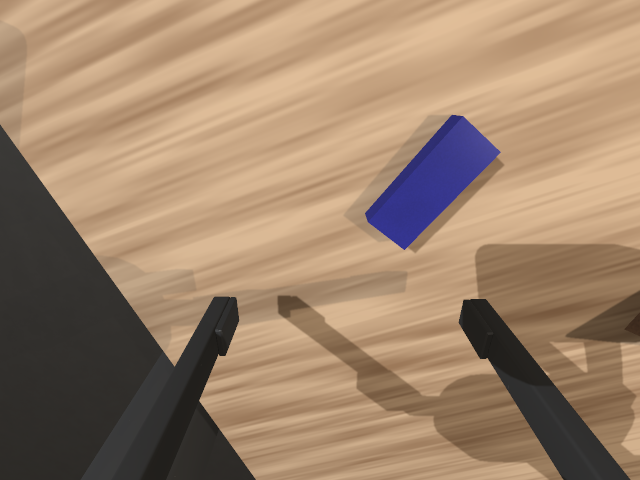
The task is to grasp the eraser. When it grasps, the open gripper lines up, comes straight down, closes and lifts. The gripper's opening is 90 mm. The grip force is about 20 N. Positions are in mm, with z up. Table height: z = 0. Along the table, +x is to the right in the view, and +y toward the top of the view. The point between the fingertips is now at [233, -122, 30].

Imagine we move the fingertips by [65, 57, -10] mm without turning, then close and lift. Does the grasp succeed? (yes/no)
no

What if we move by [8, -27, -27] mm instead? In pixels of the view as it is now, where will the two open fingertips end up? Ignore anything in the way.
[272, 320] and [447, 322]

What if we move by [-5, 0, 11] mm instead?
[218, 325] and [458, 328]

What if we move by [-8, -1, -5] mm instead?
[222, 303] and [436, 305]

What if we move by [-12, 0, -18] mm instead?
[222, 285] and [419, 286]

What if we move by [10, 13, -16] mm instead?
[267, 261] and [475, 263]
